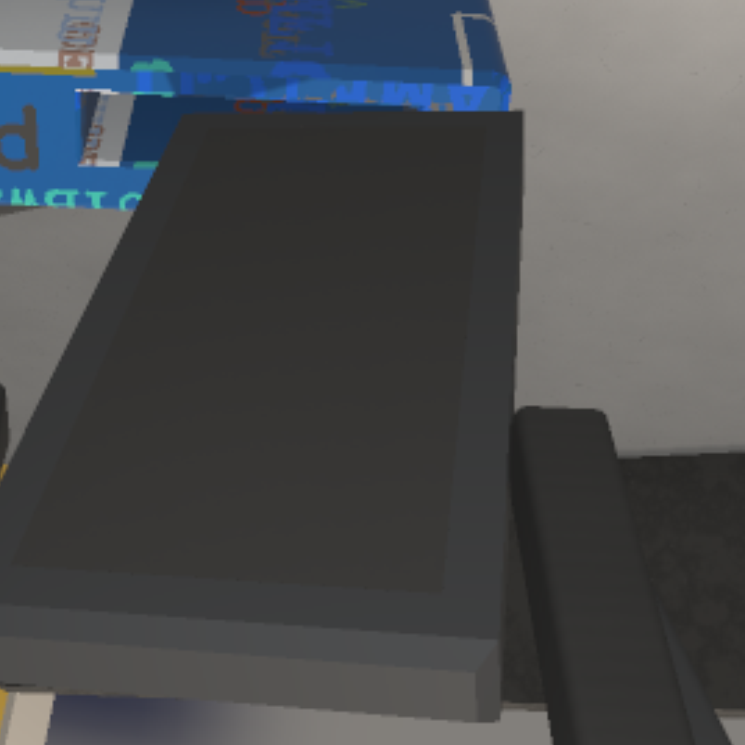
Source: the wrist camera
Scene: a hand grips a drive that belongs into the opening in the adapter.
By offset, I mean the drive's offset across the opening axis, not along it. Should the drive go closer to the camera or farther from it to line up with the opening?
Farther

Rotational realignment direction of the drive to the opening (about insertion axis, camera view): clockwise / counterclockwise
clockwise

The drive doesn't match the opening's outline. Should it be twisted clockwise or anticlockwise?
clockwise

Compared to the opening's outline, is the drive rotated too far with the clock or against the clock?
against

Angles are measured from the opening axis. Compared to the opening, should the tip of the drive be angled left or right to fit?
Left.

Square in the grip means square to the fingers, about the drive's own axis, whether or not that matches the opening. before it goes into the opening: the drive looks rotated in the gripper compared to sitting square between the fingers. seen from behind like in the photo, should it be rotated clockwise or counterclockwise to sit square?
clockwise

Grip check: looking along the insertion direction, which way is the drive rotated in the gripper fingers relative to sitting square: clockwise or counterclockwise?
Counterclockwise

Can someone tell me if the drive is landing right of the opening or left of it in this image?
It's landing right of it.

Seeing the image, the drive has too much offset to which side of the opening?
The right

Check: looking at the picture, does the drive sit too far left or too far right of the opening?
Too far right
